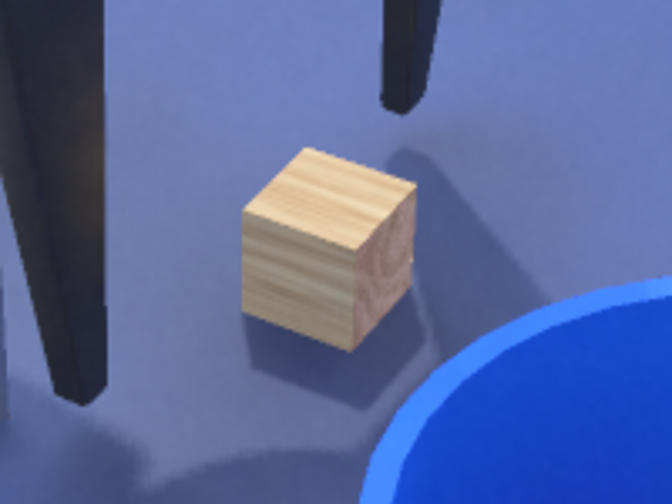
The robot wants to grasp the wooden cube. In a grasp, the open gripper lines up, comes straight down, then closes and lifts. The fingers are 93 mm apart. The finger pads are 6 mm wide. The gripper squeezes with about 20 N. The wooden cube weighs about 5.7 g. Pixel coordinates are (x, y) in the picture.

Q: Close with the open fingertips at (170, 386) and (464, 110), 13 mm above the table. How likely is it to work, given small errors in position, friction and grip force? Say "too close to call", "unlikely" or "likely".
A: likely
